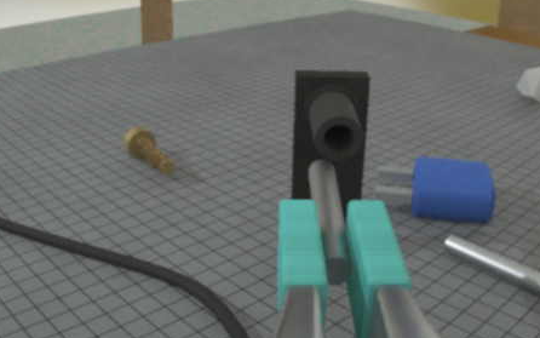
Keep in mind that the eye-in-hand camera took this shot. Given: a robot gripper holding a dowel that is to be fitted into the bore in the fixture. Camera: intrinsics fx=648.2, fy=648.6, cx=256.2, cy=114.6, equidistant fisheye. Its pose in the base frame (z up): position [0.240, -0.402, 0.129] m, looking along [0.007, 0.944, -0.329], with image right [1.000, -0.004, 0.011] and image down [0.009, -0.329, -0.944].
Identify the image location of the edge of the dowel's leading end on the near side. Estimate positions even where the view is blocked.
(318, 160)
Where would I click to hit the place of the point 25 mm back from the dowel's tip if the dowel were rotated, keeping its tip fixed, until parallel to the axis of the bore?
(328, 210)
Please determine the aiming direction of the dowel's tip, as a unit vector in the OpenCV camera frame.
[0.03, -0.33, 0.94]
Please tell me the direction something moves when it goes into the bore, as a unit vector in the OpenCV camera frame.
[0.02, -0.33, 0.94]
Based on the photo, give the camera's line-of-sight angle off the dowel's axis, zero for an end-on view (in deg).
25
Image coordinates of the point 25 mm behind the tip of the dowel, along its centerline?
(327, 210)
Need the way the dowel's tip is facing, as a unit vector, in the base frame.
[0.04, 1.00, 0.01]
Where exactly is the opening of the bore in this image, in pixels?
(338, 139)
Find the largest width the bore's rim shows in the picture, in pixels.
31
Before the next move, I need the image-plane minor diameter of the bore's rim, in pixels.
29
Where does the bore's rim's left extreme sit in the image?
(323, 142)
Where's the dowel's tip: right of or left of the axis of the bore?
left
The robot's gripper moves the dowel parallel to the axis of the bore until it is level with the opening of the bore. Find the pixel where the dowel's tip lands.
(319, 161)
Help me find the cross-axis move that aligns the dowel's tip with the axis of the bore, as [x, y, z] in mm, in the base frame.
[5.6, -0.1, 7.5]
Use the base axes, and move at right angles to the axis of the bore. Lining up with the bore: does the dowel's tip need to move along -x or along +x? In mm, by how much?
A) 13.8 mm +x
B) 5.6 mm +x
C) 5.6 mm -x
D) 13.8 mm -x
B
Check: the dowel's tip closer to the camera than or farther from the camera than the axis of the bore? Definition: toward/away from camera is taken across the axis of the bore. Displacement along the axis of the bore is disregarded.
farther
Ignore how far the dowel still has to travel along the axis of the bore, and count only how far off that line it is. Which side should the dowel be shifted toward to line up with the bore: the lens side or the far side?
the lens side
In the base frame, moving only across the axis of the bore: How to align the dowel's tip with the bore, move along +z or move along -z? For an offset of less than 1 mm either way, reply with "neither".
+z
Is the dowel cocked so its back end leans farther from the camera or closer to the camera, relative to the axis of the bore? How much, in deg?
0°
